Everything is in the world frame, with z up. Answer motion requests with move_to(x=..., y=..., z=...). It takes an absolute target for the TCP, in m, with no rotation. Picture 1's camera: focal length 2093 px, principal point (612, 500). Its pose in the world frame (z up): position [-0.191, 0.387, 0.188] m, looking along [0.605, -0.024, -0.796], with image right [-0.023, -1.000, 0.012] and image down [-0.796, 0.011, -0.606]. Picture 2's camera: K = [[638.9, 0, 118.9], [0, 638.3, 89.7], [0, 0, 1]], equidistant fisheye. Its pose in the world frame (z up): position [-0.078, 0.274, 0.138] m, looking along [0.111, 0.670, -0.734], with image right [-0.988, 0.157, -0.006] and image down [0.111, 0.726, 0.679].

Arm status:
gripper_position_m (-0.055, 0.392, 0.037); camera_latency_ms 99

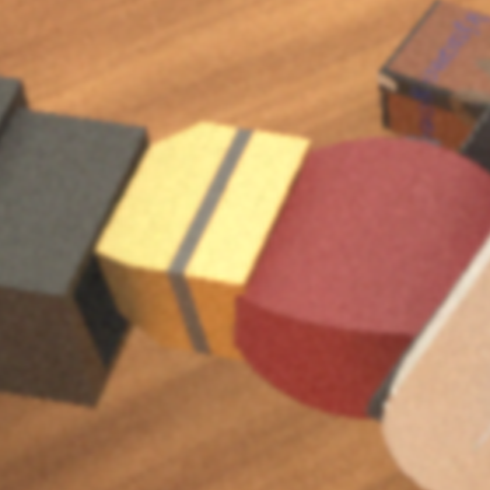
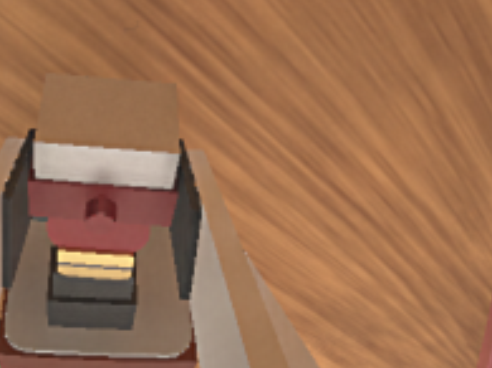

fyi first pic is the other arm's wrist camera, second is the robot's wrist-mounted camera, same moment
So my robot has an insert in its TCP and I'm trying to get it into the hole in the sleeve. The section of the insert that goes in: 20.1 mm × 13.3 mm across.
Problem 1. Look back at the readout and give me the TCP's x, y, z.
(-0.055, 0.392, 0.037)
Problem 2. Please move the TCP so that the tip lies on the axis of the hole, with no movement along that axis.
move_to(x=-0.055, y=0.392, z=0.032)
